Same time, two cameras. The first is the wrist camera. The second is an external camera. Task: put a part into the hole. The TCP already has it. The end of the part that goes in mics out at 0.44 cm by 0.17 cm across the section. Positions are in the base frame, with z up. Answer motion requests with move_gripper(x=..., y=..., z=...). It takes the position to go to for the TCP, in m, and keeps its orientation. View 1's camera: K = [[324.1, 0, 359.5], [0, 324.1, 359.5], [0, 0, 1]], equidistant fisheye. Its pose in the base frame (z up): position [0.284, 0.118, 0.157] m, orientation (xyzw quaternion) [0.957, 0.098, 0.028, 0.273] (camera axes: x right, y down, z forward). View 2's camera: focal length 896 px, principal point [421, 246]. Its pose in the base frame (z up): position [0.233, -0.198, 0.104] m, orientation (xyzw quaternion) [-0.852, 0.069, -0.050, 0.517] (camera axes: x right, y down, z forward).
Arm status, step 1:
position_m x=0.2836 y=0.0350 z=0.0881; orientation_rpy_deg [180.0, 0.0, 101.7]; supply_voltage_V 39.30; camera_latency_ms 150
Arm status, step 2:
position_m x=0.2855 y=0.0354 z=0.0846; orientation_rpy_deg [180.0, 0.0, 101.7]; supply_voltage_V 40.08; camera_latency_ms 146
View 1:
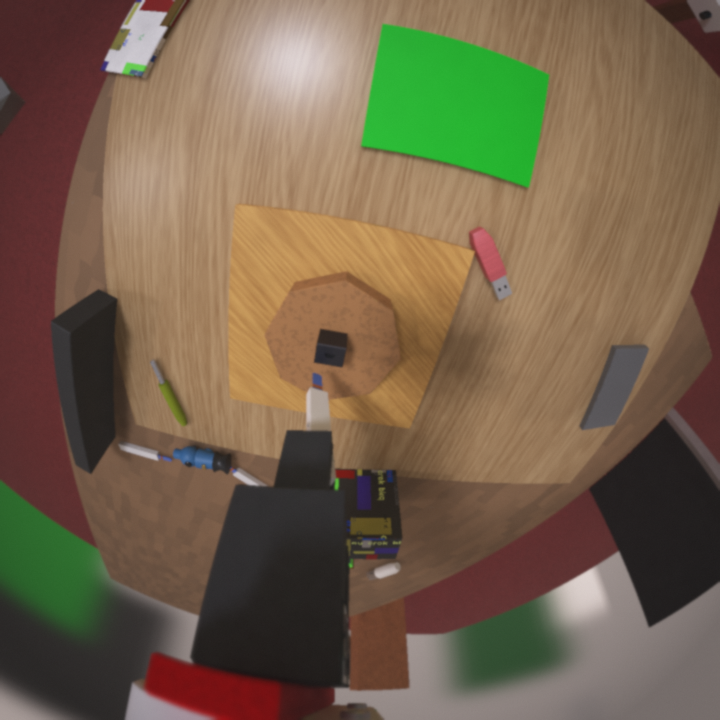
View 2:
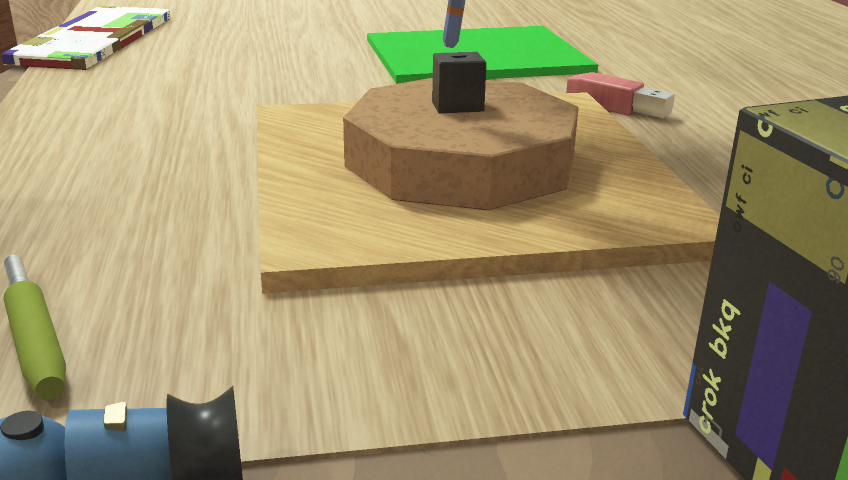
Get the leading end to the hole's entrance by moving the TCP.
move_gripper(x=0.2900, y=0.0428, z=0.0798)
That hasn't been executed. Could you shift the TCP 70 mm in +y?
move_gripper(x=0.2855, y=0.1054, z=0.0846)
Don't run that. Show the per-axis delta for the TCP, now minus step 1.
x=0.0019 y=0.0004 z=-0.0035
